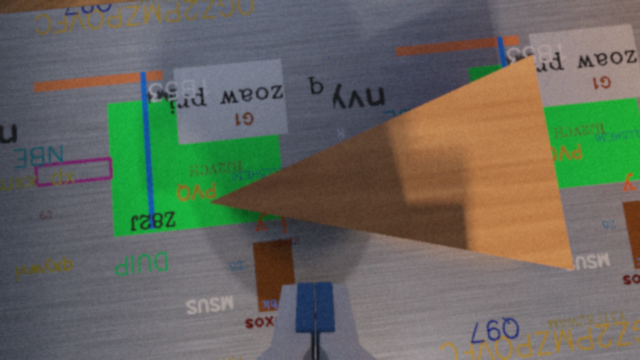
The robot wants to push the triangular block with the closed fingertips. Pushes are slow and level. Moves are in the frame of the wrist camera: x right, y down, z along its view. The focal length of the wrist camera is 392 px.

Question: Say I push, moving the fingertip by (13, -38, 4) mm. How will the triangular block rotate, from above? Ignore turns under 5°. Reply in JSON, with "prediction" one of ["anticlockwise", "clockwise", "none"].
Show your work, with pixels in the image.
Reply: The push goes from (315, 300) to (350, 190).
In the image, it goes mostly up.
The center of mass is at (427, 178). Projected to the push's height, it's at (435, 175).
The push's line passes left of the center of mass.
Pushing up, left of the center of mass, turns it clockwise.
Answer: {"prediction": "clockwise"}
